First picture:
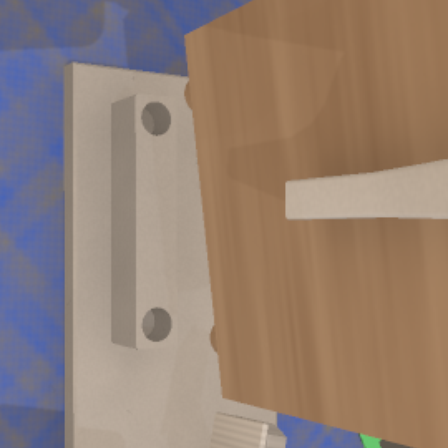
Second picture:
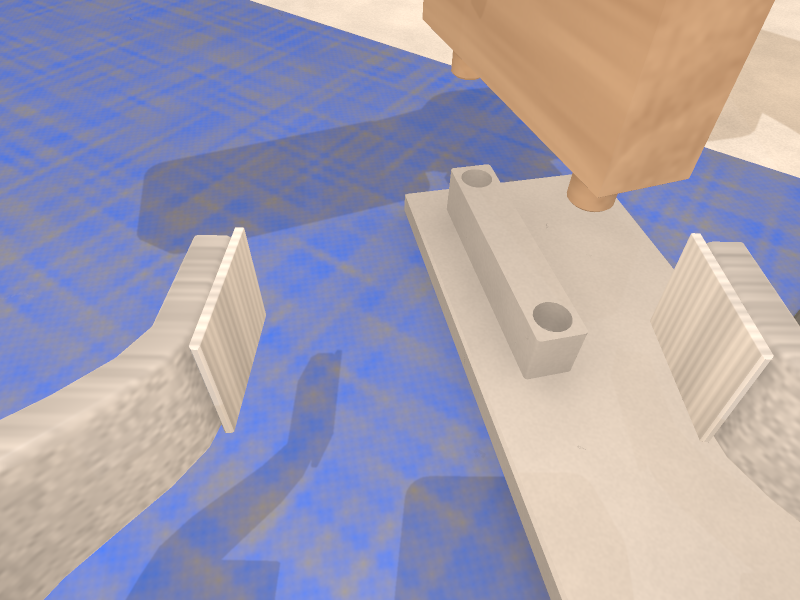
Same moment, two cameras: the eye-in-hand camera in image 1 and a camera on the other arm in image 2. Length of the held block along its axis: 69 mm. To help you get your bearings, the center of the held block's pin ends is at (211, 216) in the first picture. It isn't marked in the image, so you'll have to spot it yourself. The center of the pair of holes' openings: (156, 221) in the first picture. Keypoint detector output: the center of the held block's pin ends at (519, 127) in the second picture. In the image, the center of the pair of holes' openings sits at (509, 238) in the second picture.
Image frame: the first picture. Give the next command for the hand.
Roll the held block 6° clockwise, as seen from its tail end. Shift the held block 3.5 mm away from the viewer. Then slide it straight in.

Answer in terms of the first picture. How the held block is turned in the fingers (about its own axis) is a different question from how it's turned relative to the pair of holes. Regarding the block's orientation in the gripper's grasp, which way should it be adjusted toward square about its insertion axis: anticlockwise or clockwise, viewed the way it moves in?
Clockwise

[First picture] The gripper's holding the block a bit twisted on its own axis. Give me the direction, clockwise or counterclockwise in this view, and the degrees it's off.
Counterclockwise, 4°
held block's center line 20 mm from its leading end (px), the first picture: (275, 209)
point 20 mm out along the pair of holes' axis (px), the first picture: (204, 218)
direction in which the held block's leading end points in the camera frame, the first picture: [-0.50, 0.04, 0.86]
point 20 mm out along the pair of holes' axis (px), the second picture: (528, 162)
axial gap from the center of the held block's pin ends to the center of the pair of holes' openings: 28.1 mm
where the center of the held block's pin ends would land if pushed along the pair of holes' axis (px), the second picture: (495, 240)
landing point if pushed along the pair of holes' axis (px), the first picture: (143, 221)

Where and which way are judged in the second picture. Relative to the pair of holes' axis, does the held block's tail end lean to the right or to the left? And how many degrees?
left, 1°

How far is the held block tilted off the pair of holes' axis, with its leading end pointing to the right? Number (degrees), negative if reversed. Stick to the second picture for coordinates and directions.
1
